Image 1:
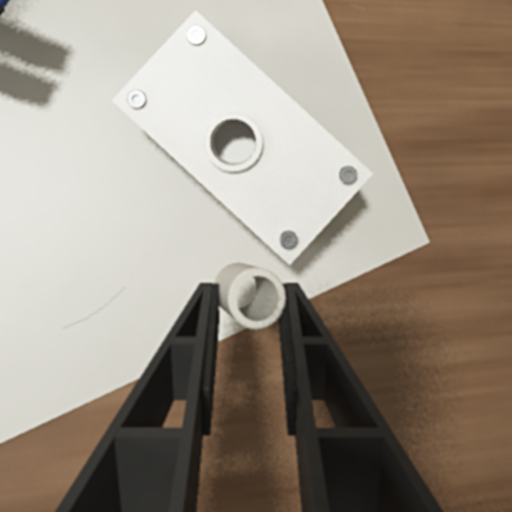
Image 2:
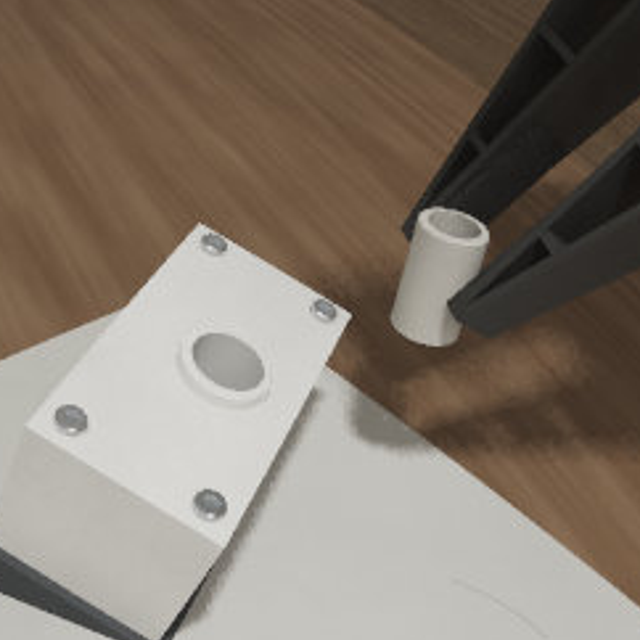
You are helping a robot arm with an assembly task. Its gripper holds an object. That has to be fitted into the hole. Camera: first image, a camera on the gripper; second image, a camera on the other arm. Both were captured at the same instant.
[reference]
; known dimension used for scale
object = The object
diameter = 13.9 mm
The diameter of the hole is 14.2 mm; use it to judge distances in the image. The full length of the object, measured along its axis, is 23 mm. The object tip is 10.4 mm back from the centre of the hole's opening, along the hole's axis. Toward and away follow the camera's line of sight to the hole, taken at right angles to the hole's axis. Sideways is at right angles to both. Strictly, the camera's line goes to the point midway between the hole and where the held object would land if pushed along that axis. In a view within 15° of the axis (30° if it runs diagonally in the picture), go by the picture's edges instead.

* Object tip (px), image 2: (424, 325)
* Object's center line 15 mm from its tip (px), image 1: (250, 294)
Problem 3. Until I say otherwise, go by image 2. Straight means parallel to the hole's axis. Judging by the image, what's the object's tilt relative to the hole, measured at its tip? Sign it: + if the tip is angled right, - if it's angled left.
16°
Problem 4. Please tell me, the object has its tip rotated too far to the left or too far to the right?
Too far to the right.
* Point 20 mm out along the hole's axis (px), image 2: (272, 283)
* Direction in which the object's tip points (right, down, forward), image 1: [-0.22, 0.19, 0.96]
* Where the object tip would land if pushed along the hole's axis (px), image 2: (399, 359)
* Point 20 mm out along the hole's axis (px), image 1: (230, 142)
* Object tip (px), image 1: (237, 288)
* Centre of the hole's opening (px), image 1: (233, 141)
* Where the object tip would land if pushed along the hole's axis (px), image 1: (238, 278)
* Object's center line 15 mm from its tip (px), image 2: (444, 260)
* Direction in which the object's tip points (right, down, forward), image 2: [-0.11, 0.71, 0.70]
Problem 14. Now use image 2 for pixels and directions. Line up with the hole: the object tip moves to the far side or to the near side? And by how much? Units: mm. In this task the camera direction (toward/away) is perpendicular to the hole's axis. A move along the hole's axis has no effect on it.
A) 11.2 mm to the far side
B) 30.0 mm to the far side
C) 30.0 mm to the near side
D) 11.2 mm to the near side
C
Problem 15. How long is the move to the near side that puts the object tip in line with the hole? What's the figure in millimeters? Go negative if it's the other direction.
30.0
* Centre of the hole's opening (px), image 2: (228, 361)
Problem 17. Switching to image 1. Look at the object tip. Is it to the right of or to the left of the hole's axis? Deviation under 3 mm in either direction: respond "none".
none
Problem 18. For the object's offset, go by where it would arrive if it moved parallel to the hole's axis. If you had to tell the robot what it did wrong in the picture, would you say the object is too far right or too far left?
I'd say it's too far right.
